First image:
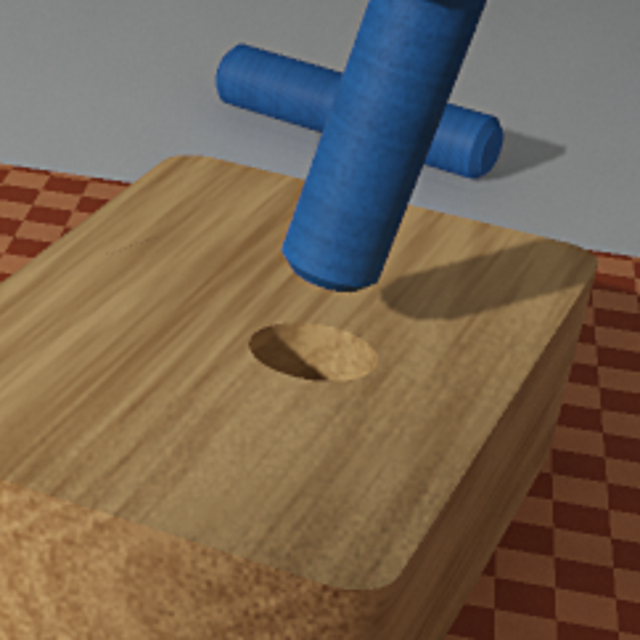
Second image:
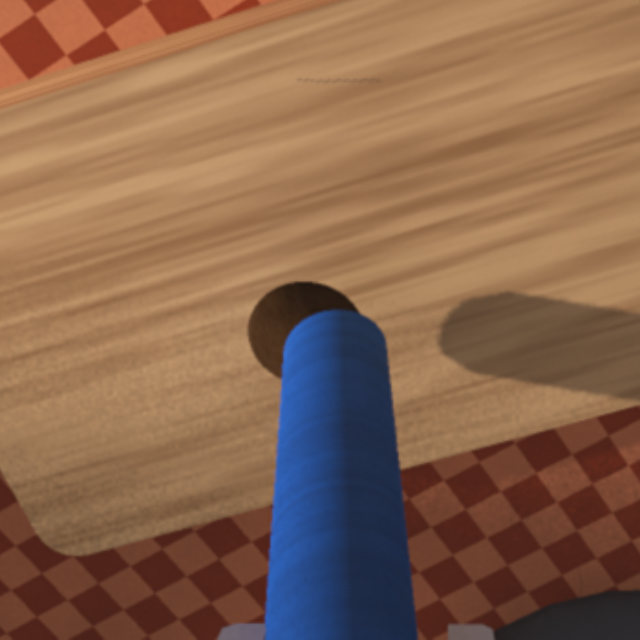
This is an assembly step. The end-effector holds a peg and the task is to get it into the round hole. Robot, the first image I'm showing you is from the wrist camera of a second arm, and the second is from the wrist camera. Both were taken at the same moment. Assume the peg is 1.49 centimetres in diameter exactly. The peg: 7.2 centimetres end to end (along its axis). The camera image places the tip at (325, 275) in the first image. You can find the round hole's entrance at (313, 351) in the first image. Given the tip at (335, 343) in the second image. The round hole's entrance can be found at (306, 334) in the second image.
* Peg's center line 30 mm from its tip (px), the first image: (398, 79)
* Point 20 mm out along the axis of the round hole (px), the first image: (335, 222)
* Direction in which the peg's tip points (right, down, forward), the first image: [-0.24, 0.83, 0.51]
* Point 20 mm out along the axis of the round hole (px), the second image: (281, 413)
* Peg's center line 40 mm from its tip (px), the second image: (340, 591)
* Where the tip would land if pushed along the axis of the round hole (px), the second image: (343, 312)
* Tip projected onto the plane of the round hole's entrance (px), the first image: (316, 330)
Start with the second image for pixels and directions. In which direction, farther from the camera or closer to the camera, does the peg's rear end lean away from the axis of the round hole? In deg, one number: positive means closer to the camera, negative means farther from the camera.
-4.0
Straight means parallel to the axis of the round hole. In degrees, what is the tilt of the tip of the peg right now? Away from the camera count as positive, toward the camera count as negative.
-4.0°
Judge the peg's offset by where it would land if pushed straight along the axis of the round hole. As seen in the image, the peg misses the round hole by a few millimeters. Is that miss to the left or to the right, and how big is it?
To the right, 5 mm
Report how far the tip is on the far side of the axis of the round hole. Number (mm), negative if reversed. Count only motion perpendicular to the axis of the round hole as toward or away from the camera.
-5
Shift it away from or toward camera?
Away
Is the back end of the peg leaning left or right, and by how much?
Right, 9.8°
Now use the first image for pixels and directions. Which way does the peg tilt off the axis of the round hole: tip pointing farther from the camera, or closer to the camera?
Closer
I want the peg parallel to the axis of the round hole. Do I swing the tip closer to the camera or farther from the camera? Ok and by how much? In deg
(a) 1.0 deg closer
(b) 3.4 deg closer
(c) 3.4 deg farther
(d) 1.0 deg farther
c
